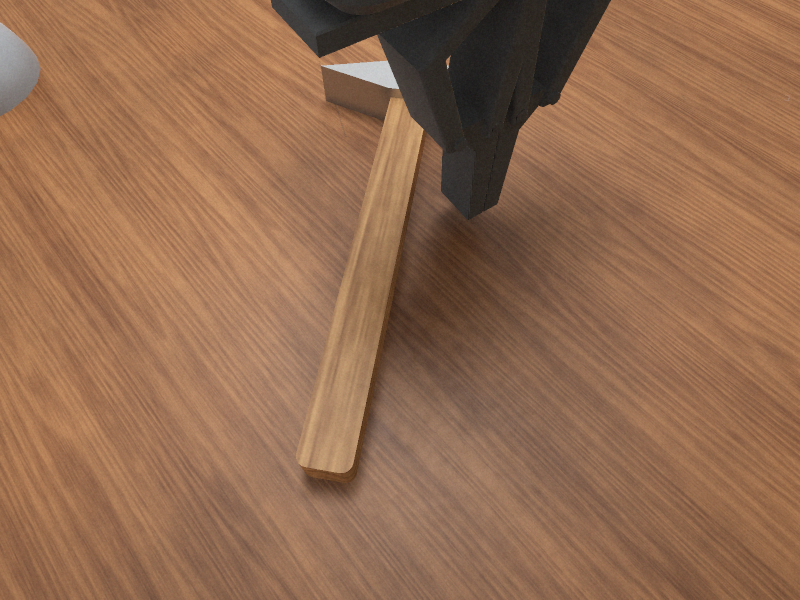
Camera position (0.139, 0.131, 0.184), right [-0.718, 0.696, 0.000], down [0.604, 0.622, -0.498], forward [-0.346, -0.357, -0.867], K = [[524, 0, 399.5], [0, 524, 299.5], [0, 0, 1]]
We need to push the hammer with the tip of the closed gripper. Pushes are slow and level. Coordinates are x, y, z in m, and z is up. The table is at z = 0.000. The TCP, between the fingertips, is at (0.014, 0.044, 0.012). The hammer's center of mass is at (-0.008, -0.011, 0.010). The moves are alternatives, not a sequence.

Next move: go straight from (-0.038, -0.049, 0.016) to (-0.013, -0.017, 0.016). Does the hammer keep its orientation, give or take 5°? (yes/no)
yes

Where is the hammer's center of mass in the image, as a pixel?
(414, 111)

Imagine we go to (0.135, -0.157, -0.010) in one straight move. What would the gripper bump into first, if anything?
The hammer
